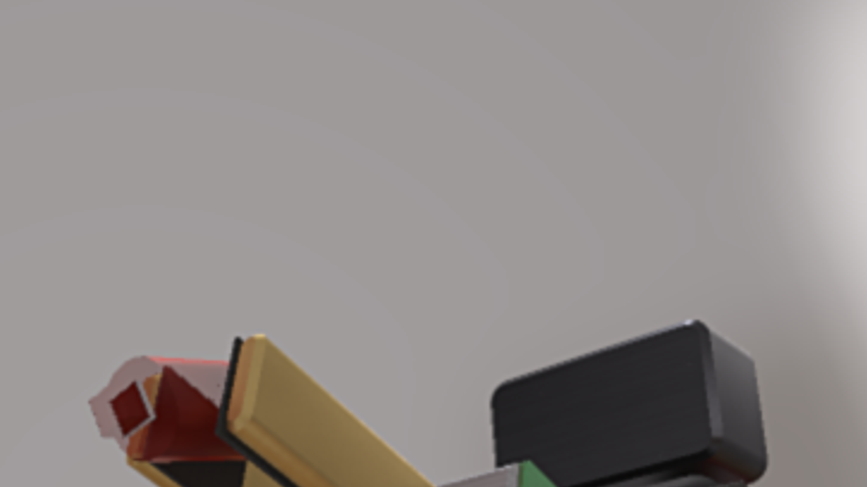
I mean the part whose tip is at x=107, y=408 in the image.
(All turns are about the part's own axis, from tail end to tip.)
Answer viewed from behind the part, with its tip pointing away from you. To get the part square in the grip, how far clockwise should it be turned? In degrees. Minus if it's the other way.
-14

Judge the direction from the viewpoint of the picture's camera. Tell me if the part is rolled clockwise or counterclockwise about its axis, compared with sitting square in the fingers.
counterclockwise

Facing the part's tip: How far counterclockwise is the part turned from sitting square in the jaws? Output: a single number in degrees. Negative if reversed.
14
